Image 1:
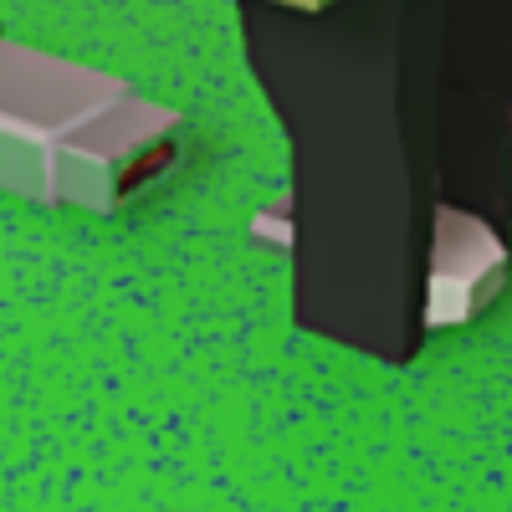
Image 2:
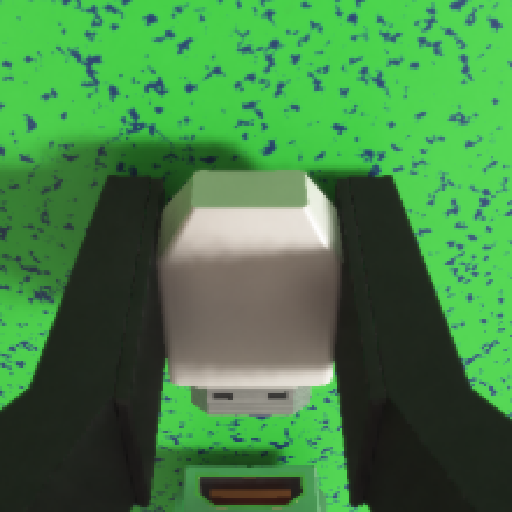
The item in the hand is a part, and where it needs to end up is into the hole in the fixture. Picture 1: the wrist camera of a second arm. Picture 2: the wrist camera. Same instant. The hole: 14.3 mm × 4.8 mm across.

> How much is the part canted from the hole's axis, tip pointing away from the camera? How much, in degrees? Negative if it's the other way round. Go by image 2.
0
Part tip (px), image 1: (276, 212)
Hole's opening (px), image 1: (148, 165)
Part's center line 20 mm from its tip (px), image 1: (396, 255)
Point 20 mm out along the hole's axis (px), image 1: (259, 206)
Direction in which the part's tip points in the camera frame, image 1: [-0.85, -0.35, 0.40]
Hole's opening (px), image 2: (250, 491)
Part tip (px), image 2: (250, 401)
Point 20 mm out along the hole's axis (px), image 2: (250, 415)
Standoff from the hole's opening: 22.9 mm
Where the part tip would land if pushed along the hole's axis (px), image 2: (250, 490)
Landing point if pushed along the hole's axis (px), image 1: (148, 166)
